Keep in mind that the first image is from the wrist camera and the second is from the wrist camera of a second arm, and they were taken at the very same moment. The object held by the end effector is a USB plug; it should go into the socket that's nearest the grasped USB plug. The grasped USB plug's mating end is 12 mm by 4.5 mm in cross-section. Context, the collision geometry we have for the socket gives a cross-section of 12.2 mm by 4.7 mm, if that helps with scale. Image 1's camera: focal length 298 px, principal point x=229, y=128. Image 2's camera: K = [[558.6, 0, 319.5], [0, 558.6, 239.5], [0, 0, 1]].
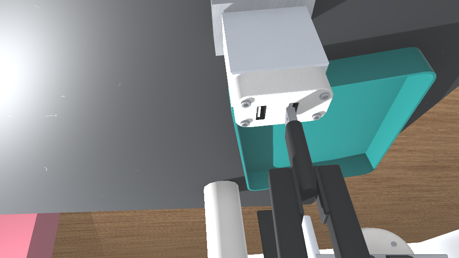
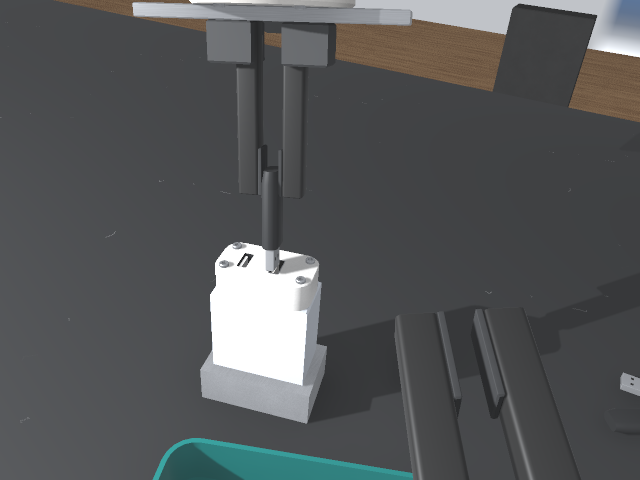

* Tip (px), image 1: x=289, y=114
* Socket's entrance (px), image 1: x=292, y=109
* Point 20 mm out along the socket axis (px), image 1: x=301, y=141
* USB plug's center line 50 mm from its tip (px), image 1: x=307, y=193
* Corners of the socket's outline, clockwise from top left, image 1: x=289, y=103, x=298, y=102, x=294, y=116, x=286, y=116
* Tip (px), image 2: x=272, y=266
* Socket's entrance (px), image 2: x=276, y=266
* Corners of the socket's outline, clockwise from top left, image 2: x=276, y=259, x=284, y=261, x=277, y=274, x=268, y=272
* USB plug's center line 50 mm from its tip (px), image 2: x=272, y=172
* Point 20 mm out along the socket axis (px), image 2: x=277, y=234
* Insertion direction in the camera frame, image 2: [-0.07, 0.84, 0.54]
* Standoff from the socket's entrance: 1.4 mm
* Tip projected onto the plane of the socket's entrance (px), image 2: x=272, y=268
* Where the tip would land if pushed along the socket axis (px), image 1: x=288, y=112

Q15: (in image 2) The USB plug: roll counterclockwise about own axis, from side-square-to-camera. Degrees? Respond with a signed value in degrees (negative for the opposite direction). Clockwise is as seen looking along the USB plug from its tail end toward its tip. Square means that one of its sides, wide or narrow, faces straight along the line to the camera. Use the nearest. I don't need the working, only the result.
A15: -15.3

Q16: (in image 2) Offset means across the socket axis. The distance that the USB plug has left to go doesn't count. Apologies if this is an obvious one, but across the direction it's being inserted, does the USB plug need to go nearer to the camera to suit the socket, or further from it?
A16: further

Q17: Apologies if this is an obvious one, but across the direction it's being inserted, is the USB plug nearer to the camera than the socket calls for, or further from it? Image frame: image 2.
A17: nearer

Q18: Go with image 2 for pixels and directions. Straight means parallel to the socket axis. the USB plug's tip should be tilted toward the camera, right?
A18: no

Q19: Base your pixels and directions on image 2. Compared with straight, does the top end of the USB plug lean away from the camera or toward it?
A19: away

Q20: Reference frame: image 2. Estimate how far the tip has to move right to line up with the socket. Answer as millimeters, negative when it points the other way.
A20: 2.2

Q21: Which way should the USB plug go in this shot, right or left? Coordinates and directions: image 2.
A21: It should go right.

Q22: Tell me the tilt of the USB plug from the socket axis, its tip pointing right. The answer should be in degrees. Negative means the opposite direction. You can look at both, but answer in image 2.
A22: 1.4
